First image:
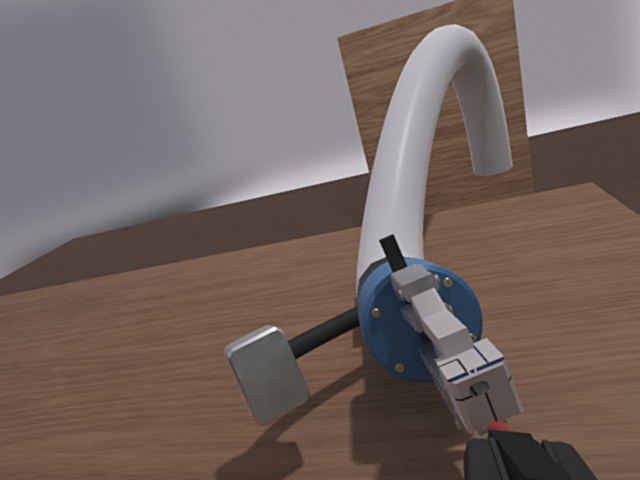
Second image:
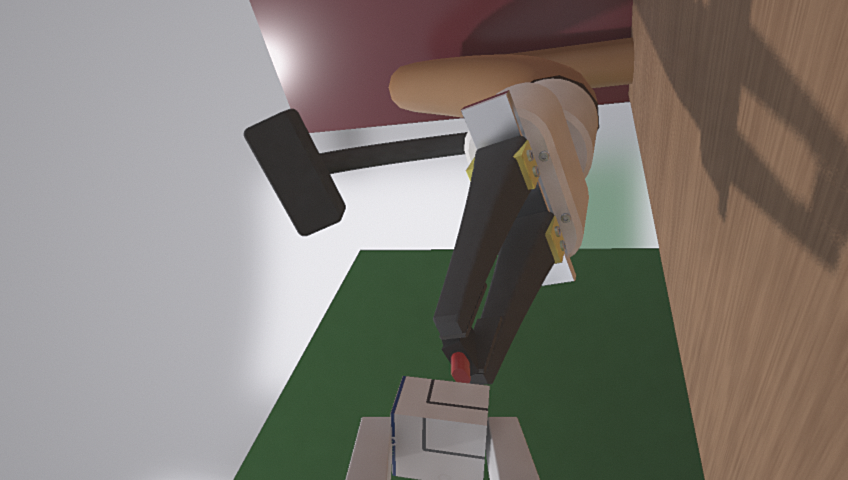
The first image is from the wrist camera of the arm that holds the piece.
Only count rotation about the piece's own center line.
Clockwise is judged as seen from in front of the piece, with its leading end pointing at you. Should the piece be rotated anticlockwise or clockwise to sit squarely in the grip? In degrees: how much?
clockwise, 6 deg

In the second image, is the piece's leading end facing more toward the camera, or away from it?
toward

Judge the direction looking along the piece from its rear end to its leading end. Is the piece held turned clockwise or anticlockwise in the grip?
clockwise
